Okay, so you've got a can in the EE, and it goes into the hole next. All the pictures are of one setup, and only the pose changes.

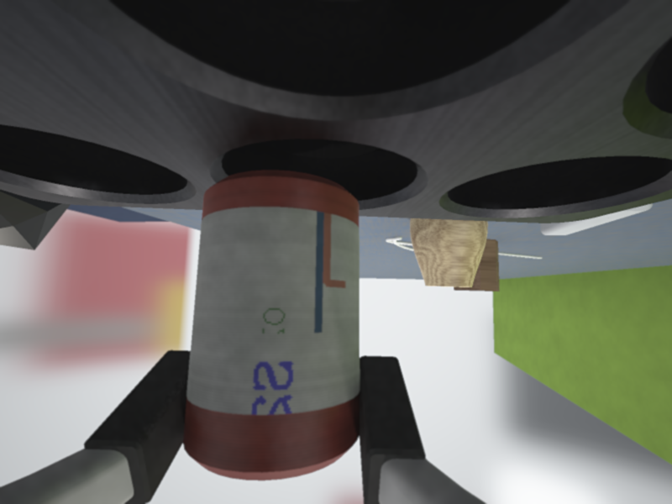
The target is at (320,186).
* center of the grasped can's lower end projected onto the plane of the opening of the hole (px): (285,185)
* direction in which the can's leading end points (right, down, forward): [0.01, -0.99, 0.17]
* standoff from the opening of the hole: 2.6 mm

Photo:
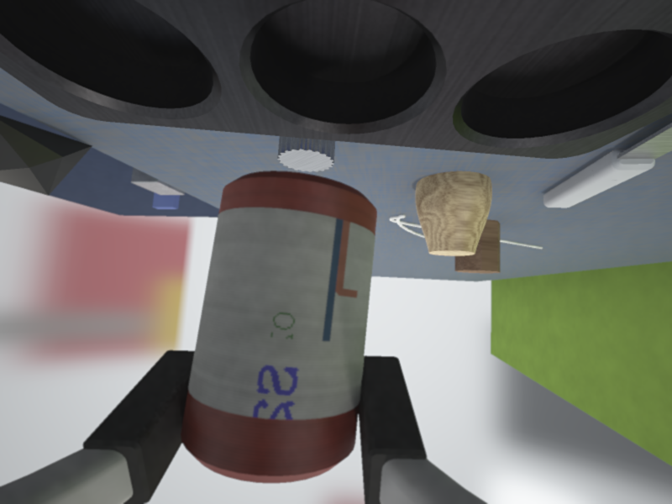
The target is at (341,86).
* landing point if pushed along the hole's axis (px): (311,80)
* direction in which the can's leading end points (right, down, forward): [0.11, -0.98, 0.15]
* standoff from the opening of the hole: 26.4 mm

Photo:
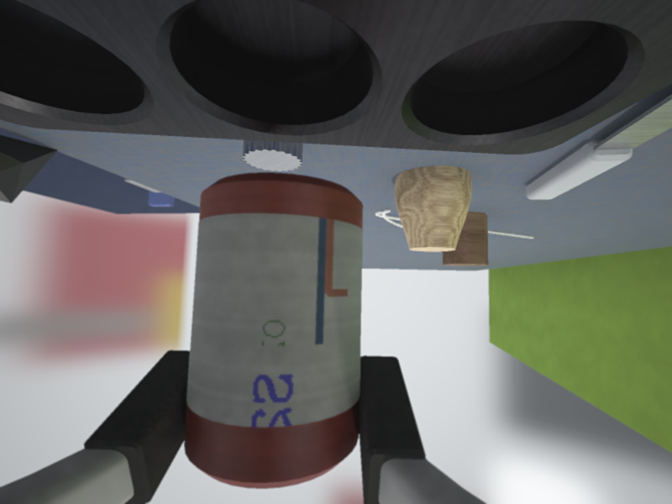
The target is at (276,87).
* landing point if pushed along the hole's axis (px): (290,88)
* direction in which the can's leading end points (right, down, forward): [0.03, -1.00, 0.09]
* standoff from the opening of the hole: 23.0 mm

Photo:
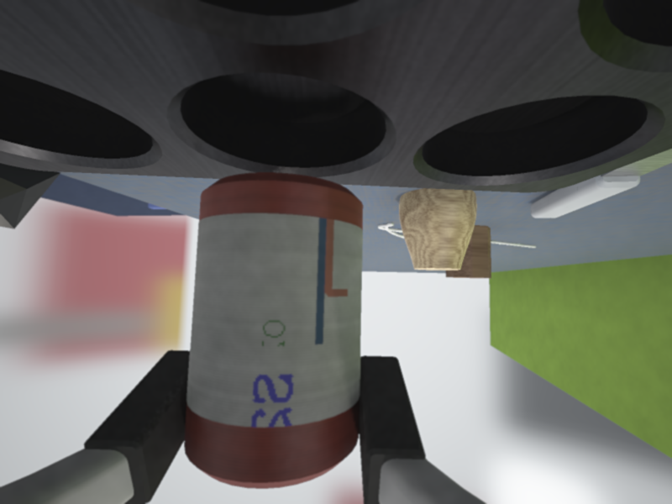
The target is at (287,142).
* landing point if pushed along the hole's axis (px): (287,142)
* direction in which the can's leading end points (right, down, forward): [0.03, -1.00, 0.09]
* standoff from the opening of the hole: 11.1 mm

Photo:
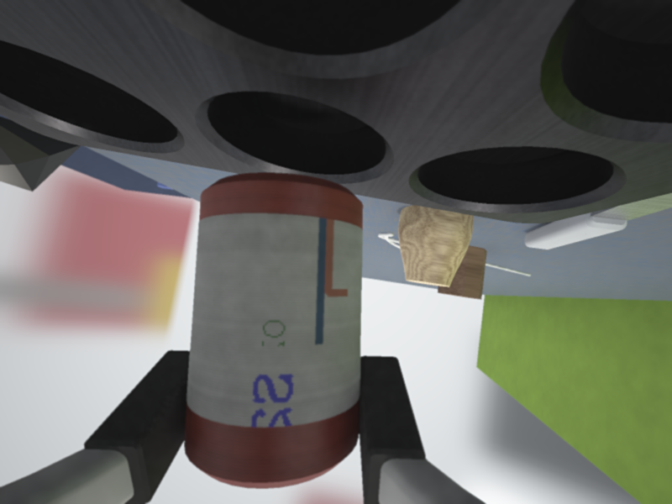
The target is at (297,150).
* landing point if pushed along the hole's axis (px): (296,135)
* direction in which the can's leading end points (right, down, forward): [0.03, -1.00, 0.09]
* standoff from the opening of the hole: 12.8 mm

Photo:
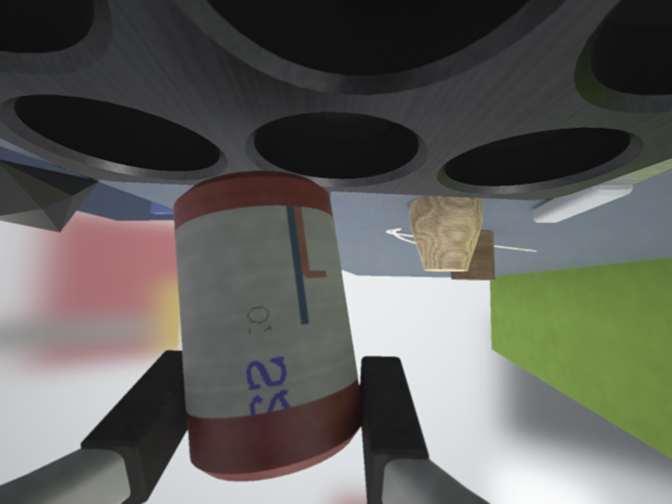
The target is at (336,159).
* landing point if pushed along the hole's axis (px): (258,138)
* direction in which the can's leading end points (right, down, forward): [-0.15, -0.97, 0.17]
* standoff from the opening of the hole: 13.5 mm
